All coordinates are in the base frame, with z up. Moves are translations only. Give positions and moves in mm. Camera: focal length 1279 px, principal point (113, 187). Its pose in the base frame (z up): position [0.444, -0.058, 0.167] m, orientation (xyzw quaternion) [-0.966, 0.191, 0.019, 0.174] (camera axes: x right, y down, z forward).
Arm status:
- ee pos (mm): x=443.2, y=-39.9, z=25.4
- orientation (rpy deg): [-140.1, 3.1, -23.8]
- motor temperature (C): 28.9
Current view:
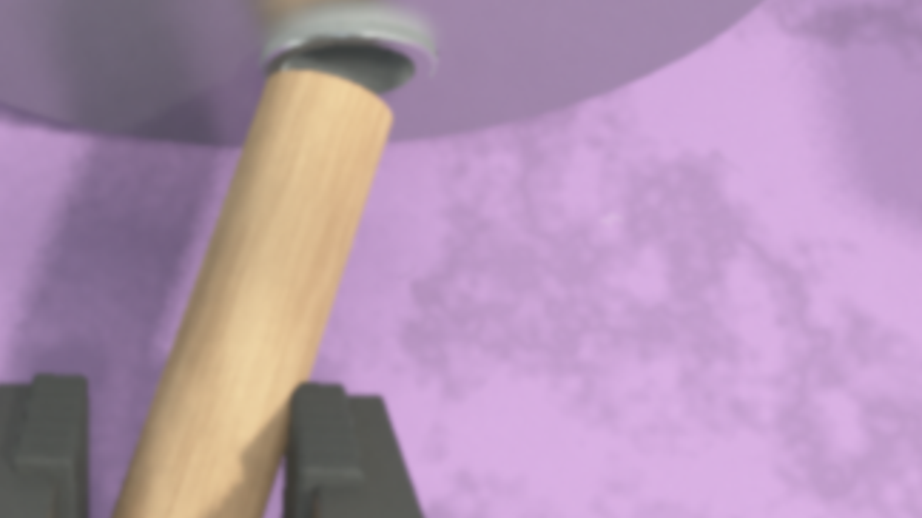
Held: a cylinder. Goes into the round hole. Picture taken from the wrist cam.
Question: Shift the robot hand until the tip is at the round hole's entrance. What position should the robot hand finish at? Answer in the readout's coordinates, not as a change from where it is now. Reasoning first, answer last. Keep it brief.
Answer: Now at x=443.2, y=-39.9, z=25.4
Move by x=3.3, y=2.1, z=1.2
x: 443.2 + 3.3 = 446.5
y: -39.9 + 2.1 = -37.8
z: 25.4 + 1.2 = 26.6
Answer: x=446.5, y=-37.8, z=26.6
